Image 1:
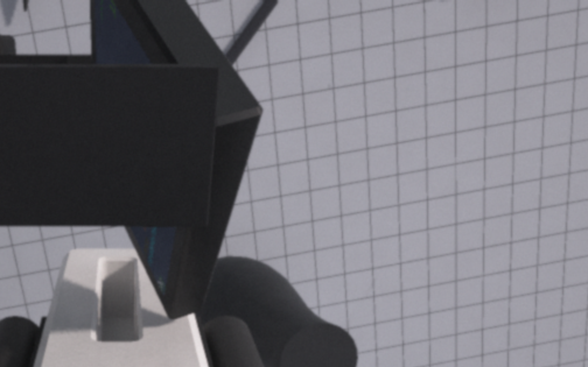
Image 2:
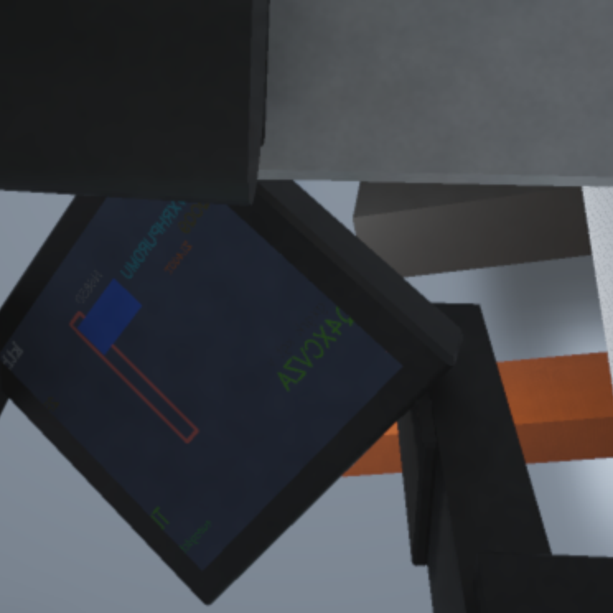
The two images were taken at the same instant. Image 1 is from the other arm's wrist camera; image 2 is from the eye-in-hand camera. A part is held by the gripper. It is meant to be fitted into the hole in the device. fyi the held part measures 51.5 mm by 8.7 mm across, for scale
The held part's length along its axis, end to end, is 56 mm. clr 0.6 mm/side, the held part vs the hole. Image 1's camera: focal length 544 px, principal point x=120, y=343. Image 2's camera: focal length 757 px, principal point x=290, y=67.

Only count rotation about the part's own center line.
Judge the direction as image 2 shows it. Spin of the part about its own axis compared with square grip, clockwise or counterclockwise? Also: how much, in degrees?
Clockwise, 22°

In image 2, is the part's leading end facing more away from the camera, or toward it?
Toward
